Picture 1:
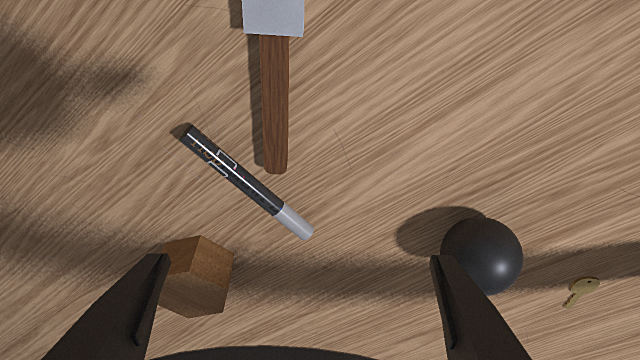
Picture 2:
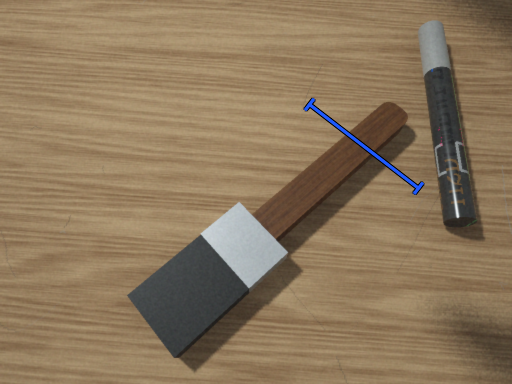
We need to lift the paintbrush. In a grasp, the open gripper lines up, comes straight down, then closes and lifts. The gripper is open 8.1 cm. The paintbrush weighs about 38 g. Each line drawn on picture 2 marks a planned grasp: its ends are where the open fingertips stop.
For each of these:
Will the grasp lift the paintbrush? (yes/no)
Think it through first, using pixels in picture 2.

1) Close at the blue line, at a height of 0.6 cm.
Open fingertips: (309, 104) and (418, 188)
Way in: clear.
The fingers overlap it by 0.6 cm from their tips.
Width at the pads: 1.7 cm
Once gripped, the pads press on it head-on.
Weight: about 38 g
Center of mass: (270, 223), 7.3 cm horizontally from the middle of where it's gripped
The pads can hold that.
Answer: yes
